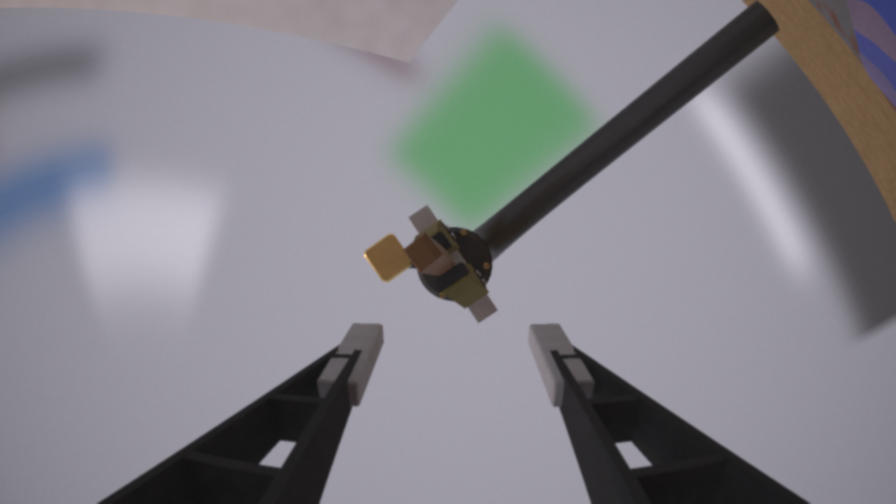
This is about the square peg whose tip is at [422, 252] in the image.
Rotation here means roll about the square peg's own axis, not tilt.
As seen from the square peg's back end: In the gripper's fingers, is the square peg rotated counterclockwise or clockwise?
clockwise
